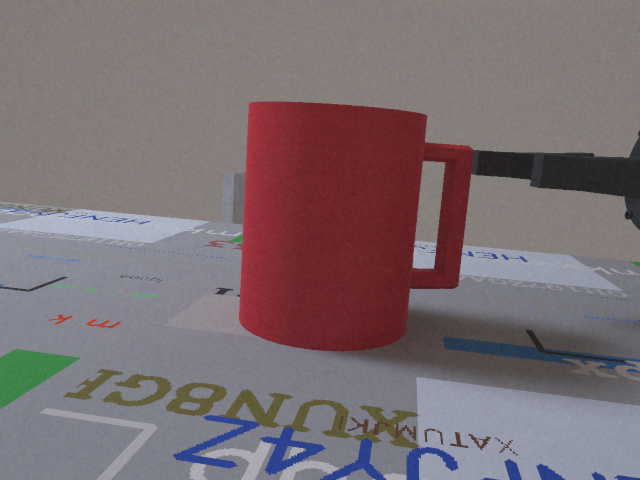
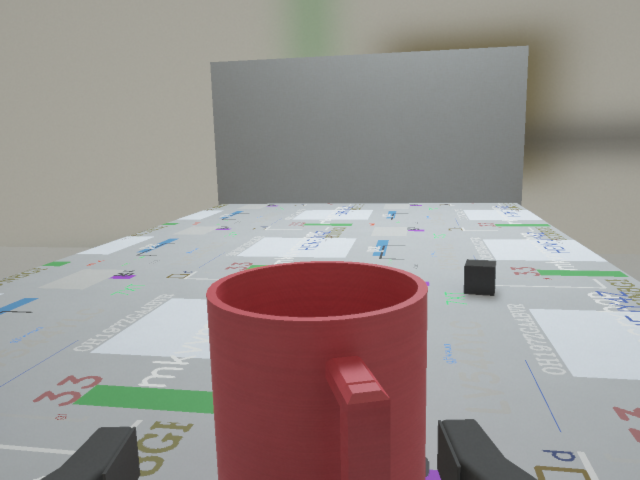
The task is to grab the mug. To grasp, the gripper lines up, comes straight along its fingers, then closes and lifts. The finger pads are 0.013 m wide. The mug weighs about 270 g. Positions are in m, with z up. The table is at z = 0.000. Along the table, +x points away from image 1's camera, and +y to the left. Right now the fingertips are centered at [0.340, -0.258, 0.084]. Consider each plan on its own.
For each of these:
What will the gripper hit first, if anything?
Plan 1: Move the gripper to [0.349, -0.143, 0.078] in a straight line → The mug
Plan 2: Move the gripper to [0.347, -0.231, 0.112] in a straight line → Nothing
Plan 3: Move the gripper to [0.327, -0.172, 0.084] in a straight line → The mug
